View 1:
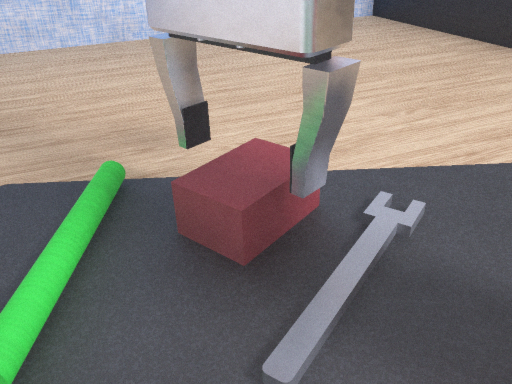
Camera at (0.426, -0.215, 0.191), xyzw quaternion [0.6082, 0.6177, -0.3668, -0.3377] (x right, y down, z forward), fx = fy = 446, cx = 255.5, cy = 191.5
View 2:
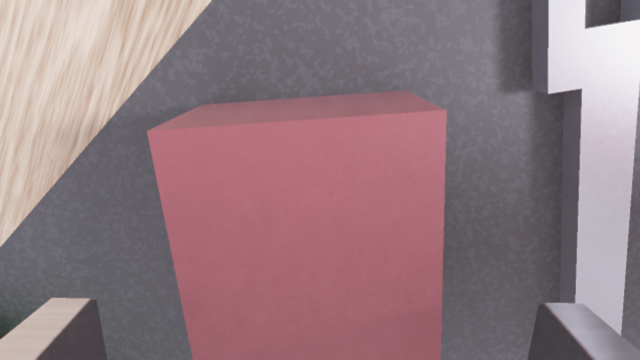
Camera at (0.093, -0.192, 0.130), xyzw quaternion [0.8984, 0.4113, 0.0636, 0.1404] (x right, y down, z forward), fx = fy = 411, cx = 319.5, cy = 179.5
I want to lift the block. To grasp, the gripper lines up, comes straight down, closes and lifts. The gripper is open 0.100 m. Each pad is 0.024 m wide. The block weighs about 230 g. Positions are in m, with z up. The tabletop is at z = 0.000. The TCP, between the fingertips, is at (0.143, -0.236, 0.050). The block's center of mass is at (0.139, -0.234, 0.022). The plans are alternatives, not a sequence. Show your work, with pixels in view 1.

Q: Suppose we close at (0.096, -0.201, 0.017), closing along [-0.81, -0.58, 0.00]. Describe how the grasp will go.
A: Open fingertips: (258, 152) and (332, 197)
Their height above the table: 0.017 m
Way in: clear.
The fingers overlap it by 0.026 m from their tips.
They meet a corner or a slope.
That's too steep for friction to hold.
Answer: It slips out as the fingers close.

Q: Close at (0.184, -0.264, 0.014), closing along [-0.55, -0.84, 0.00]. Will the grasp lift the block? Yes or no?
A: Open fingertips: (150, 216) and (263, 264)
Their height above the table: 0.014 m
Way in: clear.
The fingers overlap it by 0.029 m from their tips.
Width at the pads: 0.063 m
Once gripped, the pads press on it head-on.
Weight: about 230 g
Center of mass: (250, 194), 0.046 m horizontally from the middle of where it's gripped
The pads can hold that.
Answer: Yes

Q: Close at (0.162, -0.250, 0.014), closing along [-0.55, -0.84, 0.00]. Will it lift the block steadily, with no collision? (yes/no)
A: Open fingertips: (176, 200) and (287, 243)
Their height above the table: 0.014 m
Way in: clear.
The fingers overlap it by 0.029 m from their tips.
Width at the pads: 0.064 m
Once gripped, the pads press on it head-on.
Weight: about 230 g
Center of mass: (250, 194), 0.028 m horizontally from the middle of where it's gripped
The pads can hold that.
Answer: yes
